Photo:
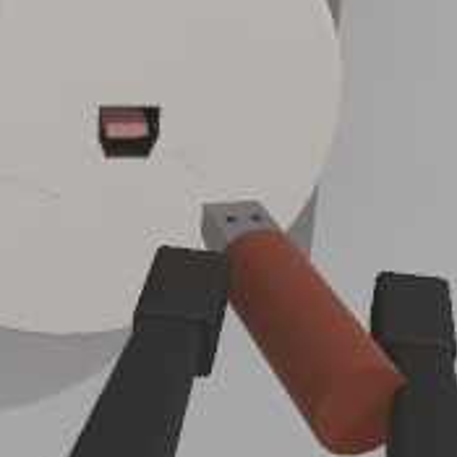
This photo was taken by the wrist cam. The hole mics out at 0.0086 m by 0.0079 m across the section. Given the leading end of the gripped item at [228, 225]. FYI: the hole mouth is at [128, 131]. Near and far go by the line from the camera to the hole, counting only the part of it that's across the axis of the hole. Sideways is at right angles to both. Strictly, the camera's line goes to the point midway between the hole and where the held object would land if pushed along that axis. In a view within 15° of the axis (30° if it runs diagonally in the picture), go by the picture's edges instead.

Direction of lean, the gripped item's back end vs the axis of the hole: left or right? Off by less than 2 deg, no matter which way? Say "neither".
Right

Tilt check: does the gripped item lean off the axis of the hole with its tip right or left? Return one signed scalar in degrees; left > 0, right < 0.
3

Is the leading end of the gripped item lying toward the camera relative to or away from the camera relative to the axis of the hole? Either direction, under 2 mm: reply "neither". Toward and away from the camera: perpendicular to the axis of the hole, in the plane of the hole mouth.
Away

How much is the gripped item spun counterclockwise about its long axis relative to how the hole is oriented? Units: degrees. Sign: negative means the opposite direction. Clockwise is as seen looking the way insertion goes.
0

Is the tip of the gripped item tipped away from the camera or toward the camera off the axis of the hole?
Toward
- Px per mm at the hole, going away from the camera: 5.8
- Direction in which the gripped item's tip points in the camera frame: [-0.42, -0.37, 0.83]
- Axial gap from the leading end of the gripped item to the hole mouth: 32 mm
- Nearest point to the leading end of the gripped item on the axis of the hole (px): [169, 215]
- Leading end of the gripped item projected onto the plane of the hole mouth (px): [179, 142]
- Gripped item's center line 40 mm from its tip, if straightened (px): [318, 379]
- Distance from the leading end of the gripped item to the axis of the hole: 9 mm
